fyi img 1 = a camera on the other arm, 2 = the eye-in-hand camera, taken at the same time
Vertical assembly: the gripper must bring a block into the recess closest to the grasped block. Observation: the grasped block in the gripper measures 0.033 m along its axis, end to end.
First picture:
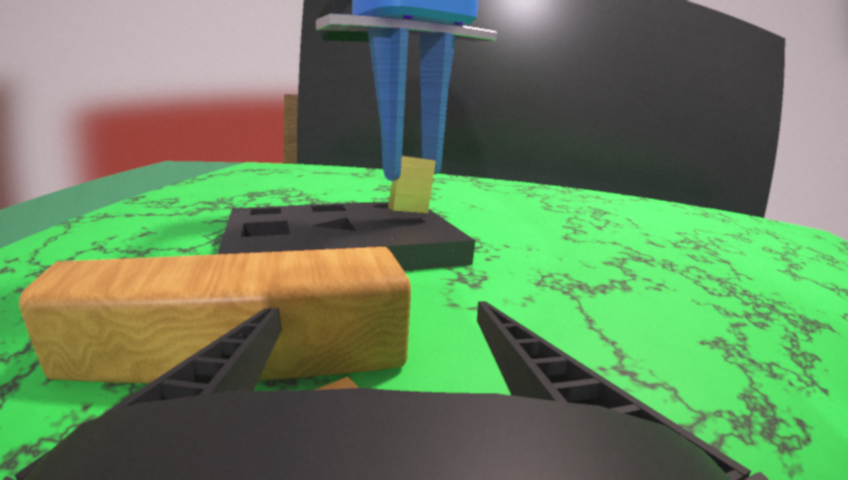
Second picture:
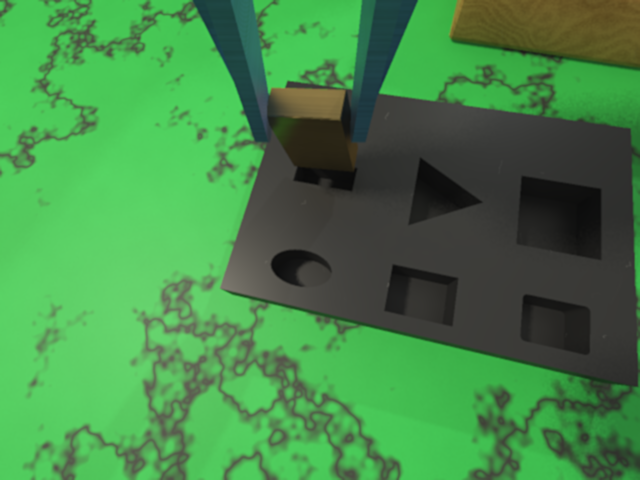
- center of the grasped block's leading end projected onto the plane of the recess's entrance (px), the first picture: (407, 222)
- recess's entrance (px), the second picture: (325, 174)
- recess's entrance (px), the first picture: (405, 221)
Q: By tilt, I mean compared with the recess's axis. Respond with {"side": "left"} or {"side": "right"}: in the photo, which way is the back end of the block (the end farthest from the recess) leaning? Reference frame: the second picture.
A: {"side": "left"}
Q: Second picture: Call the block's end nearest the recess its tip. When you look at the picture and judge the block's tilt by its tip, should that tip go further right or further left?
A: The tip should go further left.
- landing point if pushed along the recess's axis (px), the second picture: (327, 167)
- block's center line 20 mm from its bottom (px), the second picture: (314, 128)
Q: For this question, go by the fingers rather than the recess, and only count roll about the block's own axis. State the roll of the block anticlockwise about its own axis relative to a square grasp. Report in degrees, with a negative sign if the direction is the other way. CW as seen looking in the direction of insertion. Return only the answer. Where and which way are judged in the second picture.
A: -11
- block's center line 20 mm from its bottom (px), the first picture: (412, 179)
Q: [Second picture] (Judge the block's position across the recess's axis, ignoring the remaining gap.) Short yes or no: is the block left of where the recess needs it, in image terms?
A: No
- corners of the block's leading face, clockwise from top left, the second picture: (299, 143), (358, 148), (353, 171), (294, 166)
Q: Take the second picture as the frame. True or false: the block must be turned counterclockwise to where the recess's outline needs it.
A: False
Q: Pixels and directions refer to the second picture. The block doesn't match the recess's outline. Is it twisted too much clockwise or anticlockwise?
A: anticlockwise
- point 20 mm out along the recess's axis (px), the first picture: (407, 190)
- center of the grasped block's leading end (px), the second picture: (325, 157)
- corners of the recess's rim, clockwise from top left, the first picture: (385, 219), (420, 218), (426, 222), (390, 224)
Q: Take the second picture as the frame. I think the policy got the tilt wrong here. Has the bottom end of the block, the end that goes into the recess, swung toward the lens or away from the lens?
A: away
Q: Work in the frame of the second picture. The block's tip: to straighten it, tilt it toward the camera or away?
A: Toward, by 3°.
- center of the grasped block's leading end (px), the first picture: (408, 210)
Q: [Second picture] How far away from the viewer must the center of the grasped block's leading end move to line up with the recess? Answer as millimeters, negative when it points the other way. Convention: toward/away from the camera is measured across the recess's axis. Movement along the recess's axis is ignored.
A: -3.0
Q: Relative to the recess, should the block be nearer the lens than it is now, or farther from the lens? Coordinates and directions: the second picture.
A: Nearer
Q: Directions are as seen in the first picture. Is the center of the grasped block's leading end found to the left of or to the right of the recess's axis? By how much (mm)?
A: 1.1 mm right
